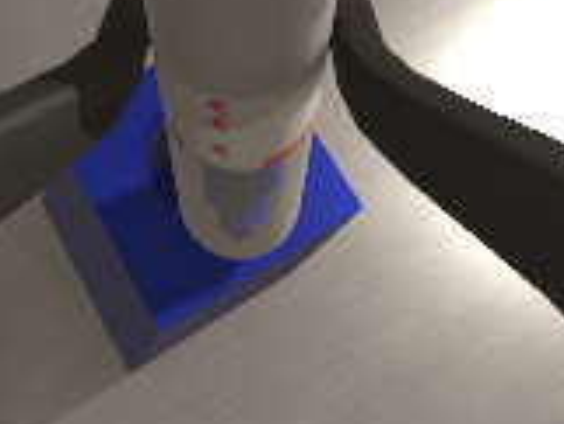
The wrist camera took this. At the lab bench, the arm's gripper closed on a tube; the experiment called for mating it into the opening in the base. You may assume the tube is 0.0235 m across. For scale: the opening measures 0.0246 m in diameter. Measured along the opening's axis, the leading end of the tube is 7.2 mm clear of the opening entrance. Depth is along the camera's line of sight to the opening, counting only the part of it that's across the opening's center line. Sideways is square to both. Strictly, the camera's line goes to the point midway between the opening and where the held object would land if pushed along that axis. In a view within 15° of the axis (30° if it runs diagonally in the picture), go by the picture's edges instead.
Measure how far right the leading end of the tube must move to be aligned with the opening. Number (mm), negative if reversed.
-9.9
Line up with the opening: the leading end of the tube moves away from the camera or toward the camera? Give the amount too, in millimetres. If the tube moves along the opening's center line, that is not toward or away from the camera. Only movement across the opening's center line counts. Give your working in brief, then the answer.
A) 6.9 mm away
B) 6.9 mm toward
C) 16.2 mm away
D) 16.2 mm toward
Leading end at (239, 199), opening at (208, 155)
Gap along the axis ≈ 7.2 mm
Pushed straight in, it lands at (233, 209)
Its miss has a component of 32.4 px toward the camera
Scale that way ≈ 4.69 px/mm
Offset = 32.4 / 4.69 = 6.9 mm
Answer: A
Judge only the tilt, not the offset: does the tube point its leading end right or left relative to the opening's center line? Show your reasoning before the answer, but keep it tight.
Leading end at (239, 199)
50 mm back along its center line: (239, 101)
If it were straight, that would be at (299, 110)
The difference has a component of 56.2 px left
At about 6.58 px/mm, that's 56.2 / 6.58 = 8.5 mm
Its top leans asin(8.5 / 50) = 10° that way, so its leading end points right
Answer: right
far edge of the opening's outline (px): (236, 108)
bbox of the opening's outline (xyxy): [149, 100, 265, 214]
